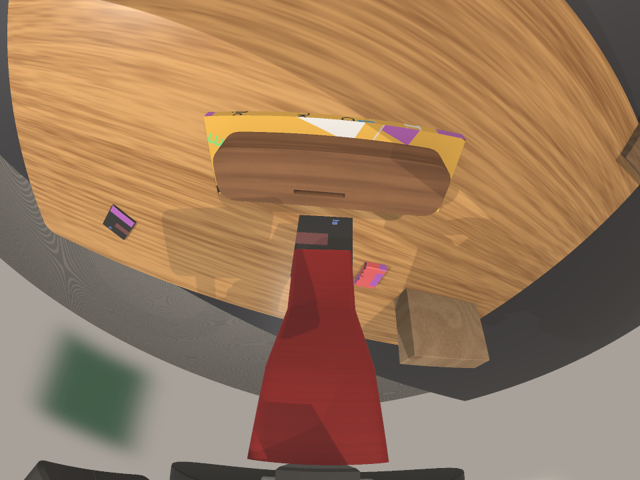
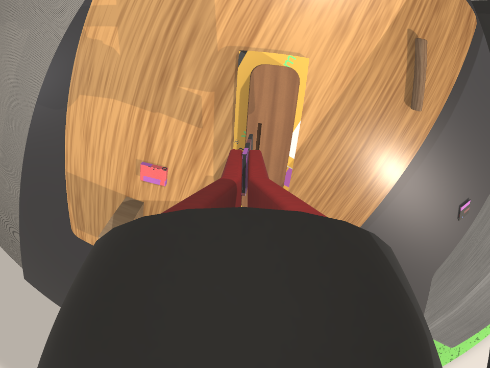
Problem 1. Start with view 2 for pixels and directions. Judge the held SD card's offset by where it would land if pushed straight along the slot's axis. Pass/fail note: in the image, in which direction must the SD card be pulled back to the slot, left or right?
Right
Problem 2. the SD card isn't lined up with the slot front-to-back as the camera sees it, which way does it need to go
forward, toward the camera
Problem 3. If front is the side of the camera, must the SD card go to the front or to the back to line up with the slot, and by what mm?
To the front, 3.1 mm.
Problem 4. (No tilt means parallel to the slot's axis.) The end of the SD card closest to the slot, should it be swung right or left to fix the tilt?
It should be swung left.
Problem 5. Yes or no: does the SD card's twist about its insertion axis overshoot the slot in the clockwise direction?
No
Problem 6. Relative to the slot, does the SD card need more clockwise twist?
Yes.
